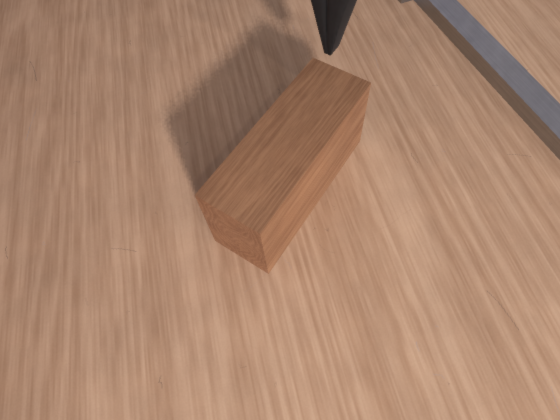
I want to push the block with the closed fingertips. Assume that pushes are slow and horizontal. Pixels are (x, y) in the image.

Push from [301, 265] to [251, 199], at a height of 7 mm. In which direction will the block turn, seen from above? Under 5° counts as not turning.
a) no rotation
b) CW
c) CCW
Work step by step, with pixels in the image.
In the image, it goes mostly up.
The center of mass is at [291, 163]. Projected to the push's height, it's at [292, 182].
The push's line passes left of the center of mass.
Pushing up, left of the center of mass, turns it clockwise.
Answer: b
